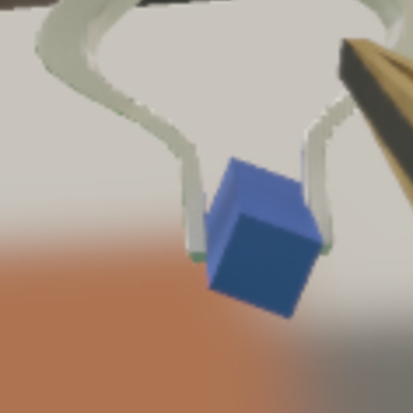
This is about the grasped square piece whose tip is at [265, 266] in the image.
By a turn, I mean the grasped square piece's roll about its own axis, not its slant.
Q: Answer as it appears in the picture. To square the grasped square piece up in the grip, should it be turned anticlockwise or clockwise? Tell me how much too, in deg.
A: Anticlockwise, 25.8 deg

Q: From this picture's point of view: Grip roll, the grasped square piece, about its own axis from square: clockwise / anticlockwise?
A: Clockwise

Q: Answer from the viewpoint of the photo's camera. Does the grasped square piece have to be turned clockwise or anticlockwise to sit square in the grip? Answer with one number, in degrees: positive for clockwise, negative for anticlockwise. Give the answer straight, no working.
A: -25.8
